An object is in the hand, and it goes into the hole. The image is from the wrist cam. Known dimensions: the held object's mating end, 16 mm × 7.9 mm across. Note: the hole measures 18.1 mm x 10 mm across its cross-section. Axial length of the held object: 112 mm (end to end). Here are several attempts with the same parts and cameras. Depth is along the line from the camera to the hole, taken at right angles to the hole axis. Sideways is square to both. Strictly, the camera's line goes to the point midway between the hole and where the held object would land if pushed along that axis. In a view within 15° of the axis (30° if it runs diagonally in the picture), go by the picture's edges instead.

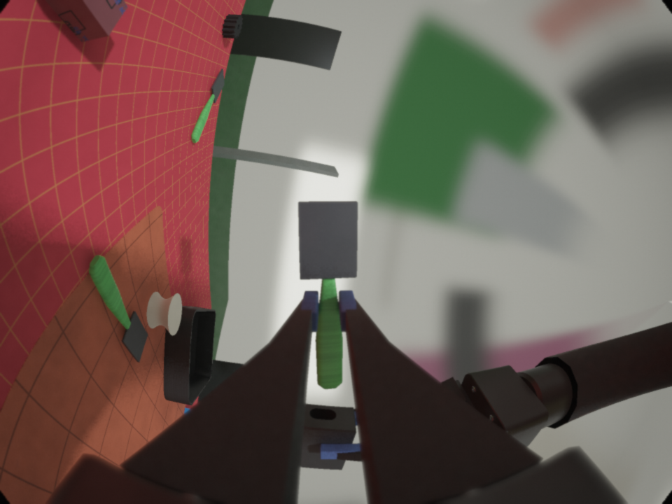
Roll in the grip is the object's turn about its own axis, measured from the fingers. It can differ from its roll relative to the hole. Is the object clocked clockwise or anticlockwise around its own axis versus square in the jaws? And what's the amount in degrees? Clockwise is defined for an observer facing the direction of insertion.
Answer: Anticlockwise, 7.5°

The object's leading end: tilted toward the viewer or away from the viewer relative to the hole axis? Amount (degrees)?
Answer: Toward, 3.5°

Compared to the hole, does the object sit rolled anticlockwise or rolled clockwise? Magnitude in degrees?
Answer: Anticlockwise, 7.5°

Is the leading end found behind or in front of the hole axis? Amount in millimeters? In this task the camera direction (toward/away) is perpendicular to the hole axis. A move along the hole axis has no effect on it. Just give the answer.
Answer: Behind, 4.6 mm
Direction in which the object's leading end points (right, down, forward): [0.00, 0.98, 0.18]

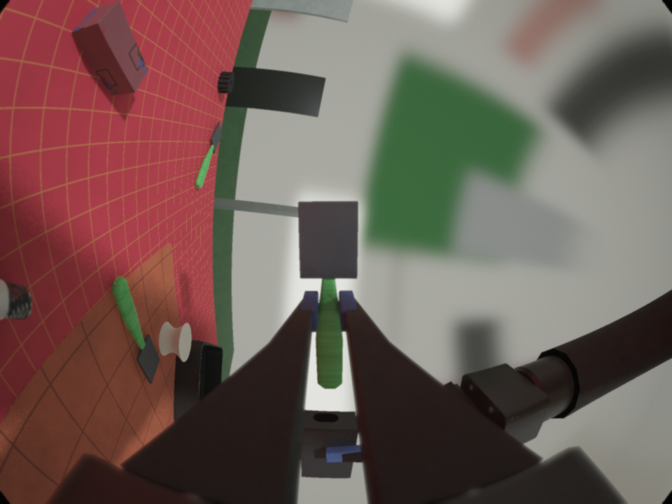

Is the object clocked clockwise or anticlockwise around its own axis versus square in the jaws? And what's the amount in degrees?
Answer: Clockwise, 2.3°

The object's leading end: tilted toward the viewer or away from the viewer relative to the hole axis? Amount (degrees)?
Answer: Away, 6.0°

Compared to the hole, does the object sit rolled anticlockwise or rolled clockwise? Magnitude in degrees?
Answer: Clockwise, 2.3°

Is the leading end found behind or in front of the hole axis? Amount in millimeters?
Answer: In front, 6.6 mm
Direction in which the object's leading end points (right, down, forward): [0.00, 0.98, 0.18]

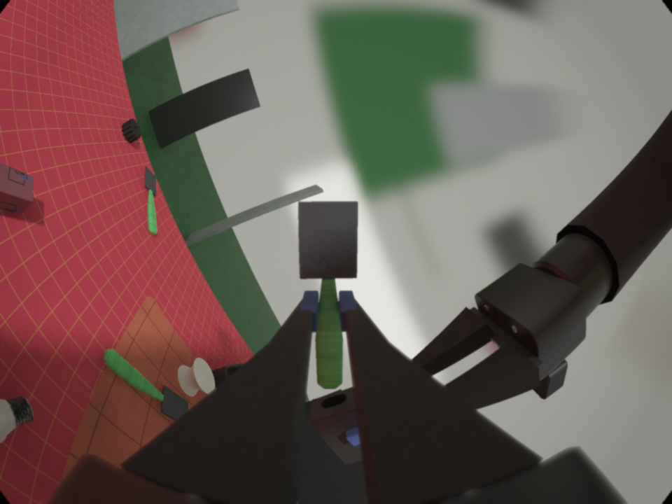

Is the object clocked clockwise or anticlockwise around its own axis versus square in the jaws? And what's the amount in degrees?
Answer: 0.0°

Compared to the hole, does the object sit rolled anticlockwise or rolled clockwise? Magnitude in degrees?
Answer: 0.0°
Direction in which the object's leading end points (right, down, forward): [0.00, 0.98, 0.18]

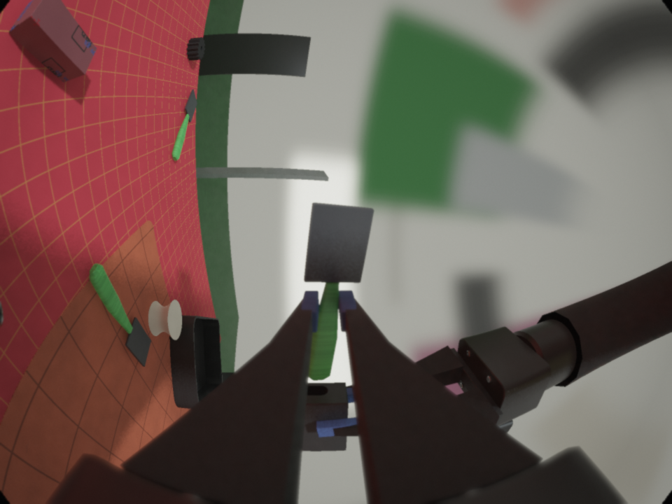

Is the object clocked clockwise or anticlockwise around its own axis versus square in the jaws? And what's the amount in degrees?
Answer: Anticlockwise, 12.7°

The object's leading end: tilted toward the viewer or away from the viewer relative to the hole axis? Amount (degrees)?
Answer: Away, 6.2°

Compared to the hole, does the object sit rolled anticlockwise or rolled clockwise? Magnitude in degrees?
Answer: Anticlockwise, 12.1°

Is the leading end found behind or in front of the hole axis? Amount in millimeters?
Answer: 0.0 mm
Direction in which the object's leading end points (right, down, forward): [-0.14, 0.93, 0.33]

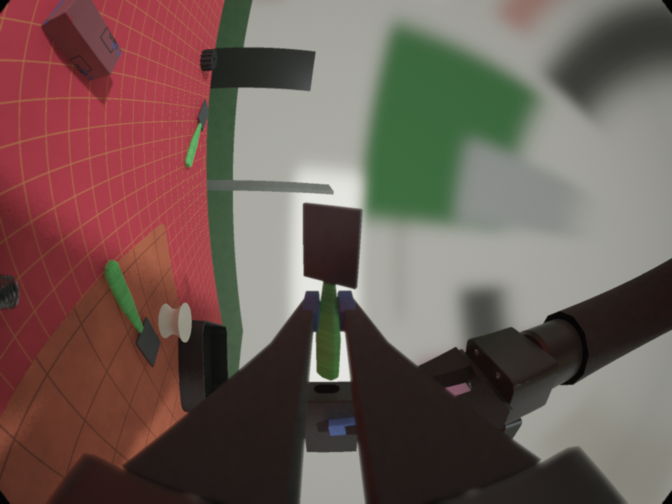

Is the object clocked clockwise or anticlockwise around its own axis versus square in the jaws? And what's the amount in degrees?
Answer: Clockwise, 26.9°

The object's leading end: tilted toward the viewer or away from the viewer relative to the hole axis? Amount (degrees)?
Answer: Away, 10.5°

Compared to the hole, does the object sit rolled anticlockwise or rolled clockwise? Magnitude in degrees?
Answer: Clockwise, 26.8°

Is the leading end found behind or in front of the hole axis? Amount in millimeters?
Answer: In front, 0.6 mm
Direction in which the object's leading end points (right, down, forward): [-0.03, 0.93, 0.36]

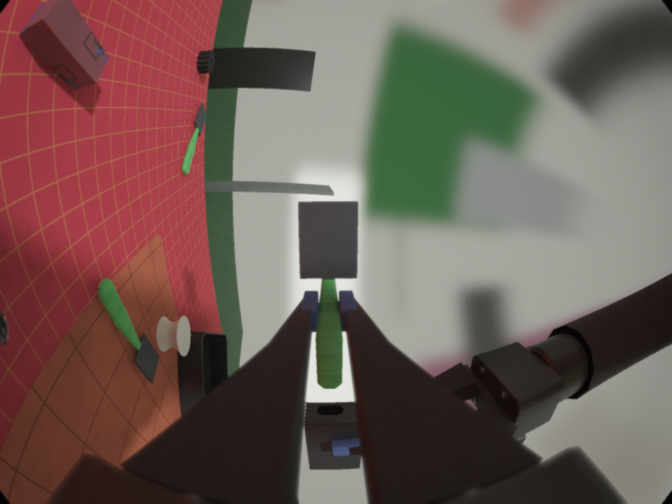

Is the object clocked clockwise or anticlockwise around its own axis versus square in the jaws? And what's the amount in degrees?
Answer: 0.0°

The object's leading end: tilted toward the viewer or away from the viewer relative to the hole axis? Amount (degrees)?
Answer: 0.0°

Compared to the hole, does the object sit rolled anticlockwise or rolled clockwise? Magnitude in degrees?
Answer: 0.0°

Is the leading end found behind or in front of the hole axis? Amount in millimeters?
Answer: 0.0 mm
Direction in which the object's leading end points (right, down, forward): [0.00, 0.98, 0.18]

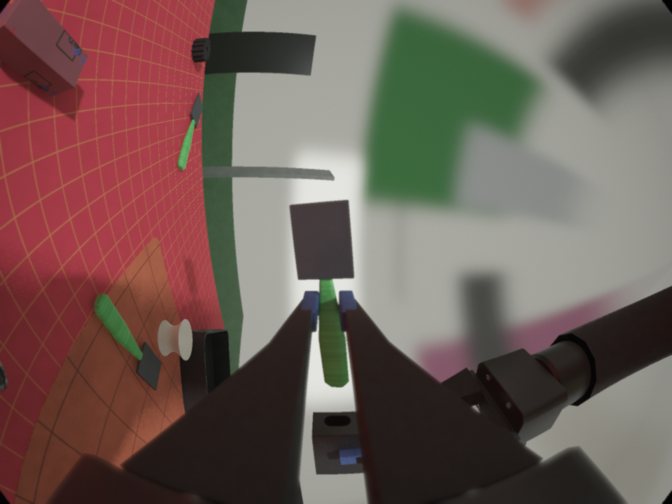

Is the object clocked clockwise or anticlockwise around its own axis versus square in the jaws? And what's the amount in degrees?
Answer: Clockwise, 10.3°

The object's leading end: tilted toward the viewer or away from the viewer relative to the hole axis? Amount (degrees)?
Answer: Toward, 2.1°

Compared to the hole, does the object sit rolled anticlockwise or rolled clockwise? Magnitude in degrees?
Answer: Clockwise, 10.2°

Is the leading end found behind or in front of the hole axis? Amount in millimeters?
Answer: Behind, 7.9 mm
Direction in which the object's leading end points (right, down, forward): [0.08, 0.97, 0.21]

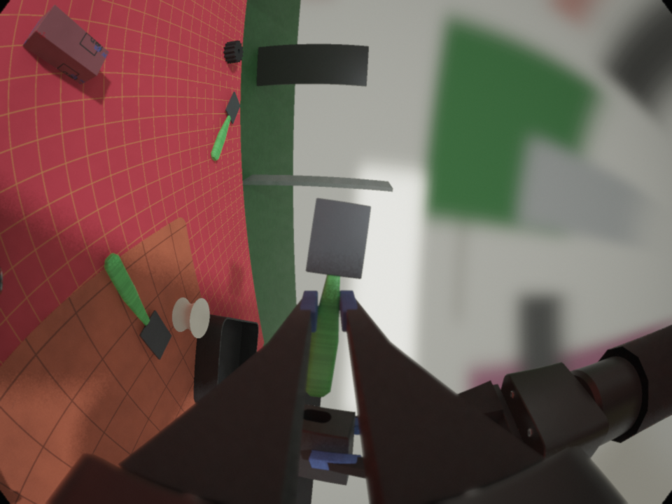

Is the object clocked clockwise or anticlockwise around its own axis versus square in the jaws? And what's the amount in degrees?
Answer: Anticlockwise, 0.9°

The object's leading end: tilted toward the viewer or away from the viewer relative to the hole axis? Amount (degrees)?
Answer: Toward, 11.1°

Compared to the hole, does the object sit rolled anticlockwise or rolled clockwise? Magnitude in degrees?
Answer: Anticlockwise, 13.9°

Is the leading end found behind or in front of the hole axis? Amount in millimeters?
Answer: Behind, 8.1 mm
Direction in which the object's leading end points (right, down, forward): [-0.14, 0.99, -0.01]
